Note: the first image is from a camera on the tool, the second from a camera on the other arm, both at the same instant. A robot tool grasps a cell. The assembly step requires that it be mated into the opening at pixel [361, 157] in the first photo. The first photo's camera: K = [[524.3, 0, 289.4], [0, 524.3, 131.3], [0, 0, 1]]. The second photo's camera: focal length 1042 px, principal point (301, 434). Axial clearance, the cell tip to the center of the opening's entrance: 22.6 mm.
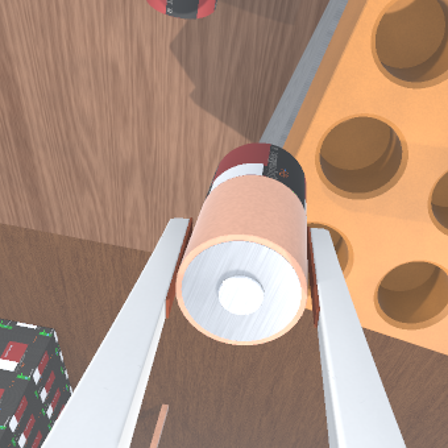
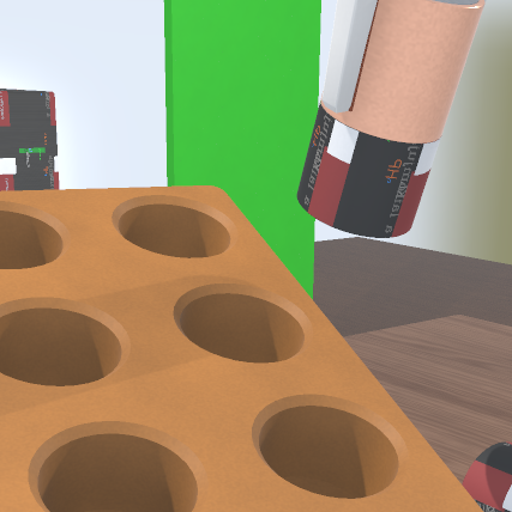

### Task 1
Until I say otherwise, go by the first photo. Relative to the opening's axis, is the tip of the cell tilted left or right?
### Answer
Right
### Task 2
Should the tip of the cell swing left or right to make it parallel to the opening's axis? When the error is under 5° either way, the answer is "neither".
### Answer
neither
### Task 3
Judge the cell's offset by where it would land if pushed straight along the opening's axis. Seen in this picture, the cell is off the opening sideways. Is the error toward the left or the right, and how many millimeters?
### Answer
Toward the left, 39.4 mm
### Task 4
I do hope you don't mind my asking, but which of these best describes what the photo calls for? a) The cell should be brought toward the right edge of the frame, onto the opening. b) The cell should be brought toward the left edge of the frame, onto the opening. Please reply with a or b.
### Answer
a
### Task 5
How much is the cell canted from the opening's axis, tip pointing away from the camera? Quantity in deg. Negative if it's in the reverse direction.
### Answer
1
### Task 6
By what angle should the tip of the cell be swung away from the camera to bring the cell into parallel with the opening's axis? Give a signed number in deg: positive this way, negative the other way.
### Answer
-1
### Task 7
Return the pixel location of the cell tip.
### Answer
(260, 185)
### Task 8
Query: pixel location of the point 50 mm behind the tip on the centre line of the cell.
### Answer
(245, 267)
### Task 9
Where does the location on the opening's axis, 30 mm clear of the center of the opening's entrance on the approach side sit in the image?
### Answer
(375, 192)
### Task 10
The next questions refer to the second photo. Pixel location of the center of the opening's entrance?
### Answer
(244, 321)
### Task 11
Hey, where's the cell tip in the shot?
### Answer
(354, 209)
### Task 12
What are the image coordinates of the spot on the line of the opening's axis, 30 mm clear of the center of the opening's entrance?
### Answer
(264, 219)
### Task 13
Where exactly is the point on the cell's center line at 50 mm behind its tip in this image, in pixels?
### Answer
(407, 27)
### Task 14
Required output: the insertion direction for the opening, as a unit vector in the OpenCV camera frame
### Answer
[-0.20, 0.77, 0.61]
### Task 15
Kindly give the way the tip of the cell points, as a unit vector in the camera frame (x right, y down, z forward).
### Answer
[-0.23, 0.78, 0.58]
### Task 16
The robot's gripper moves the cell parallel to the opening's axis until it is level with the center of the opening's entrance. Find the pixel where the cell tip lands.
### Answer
(336, 279)
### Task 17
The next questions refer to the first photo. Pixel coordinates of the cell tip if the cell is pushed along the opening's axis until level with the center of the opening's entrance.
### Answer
(261, 160)
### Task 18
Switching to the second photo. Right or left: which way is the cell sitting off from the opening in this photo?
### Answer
right
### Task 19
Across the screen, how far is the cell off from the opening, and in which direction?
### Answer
22.3 mm to the right
